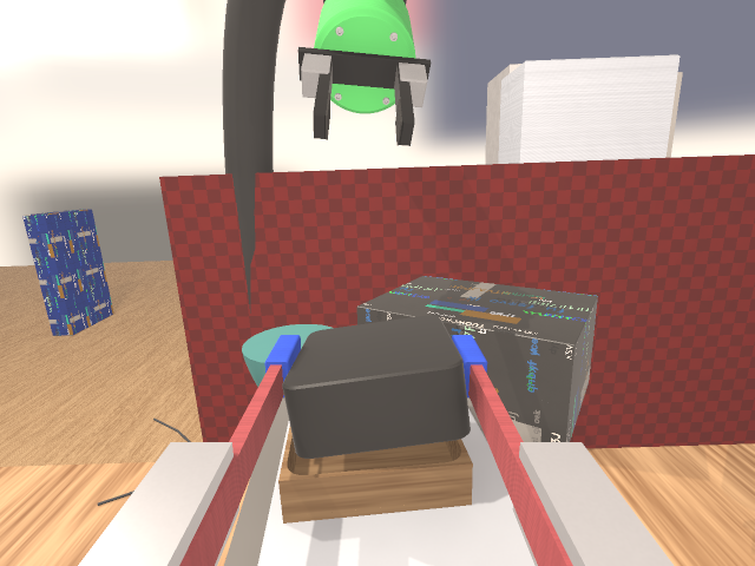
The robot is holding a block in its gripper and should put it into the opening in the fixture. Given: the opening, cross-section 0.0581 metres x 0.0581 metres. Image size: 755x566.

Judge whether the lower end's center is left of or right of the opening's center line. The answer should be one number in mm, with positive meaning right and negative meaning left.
4.7

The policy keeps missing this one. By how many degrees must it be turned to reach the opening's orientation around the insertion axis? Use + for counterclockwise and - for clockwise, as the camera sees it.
4.9°

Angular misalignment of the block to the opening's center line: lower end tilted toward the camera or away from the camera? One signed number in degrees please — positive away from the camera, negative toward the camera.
-3.8

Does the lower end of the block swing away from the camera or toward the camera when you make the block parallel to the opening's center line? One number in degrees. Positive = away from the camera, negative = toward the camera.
3.8

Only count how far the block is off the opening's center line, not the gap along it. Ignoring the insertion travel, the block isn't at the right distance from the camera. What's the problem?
It's too close to the camera.

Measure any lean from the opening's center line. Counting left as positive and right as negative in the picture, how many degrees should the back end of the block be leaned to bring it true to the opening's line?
-6.2°

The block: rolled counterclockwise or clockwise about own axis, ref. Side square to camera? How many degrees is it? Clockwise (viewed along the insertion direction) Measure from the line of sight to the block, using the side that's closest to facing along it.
Clockwise, 3.8°
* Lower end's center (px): (382, 405)
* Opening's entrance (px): (370, 416)
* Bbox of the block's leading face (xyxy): [295, 367, 471, 460]
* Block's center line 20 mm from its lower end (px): (374, 356)
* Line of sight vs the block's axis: 62.2°
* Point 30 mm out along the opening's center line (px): (367, 344)
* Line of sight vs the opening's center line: 57.1°
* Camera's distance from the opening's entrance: 16.5 cm
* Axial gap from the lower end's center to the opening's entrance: 5.8 mm
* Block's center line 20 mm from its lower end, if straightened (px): (380, 357)
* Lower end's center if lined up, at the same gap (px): (369, 403)
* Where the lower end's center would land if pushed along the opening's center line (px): (382, 419)
